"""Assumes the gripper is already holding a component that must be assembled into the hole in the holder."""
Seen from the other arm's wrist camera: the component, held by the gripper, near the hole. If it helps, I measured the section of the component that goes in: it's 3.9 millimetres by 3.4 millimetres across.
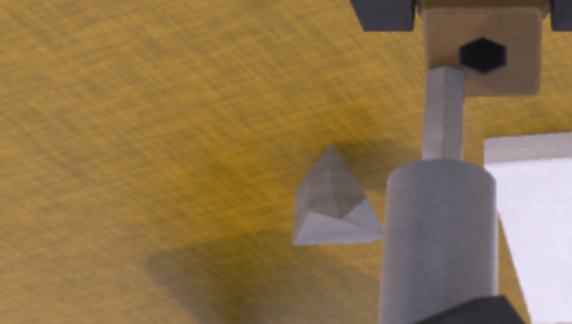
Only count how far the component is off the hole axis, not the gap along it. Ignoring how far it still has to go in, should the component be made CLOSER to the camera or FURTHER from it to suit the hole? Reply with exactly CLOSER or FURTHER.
CLOSER
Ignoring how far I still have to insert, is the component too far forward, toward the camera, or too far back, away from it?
It's too far back.
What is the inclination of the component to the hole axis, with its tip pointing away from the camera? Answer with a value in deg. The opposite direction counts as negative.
-13.3
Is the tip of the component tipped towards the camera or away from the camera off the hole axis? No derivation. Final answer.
Towards
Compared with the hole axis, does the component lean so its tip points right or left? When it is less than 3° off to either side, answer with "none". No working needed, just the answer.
none
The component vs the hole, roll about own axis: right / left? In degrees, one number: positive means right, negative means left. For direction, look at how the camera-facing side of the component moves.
0.0
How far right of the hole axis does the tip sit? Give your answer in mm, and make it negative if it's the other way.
-3
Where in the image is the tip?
(445, 76)
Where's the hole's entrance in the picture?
(482, 56)
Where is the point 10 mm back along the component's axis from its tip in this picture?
(442, 178)
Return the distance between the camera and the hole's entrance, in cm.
9.8 cm
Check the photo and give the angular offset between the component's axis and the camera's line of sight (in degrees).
59.6
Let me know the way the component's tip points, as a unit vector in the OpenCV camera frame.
[0.01, -0.80, 0.60]
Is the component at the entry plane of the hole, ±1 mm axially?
Yes
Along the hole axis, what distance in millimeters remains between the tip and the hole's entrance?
1 mm
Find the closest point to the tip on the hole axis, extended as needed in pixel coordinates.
(482, 61)
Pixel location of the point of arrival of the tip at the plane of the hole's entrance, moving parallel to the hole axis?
(445, 72)
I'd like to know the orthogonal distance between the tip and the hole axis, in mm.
4
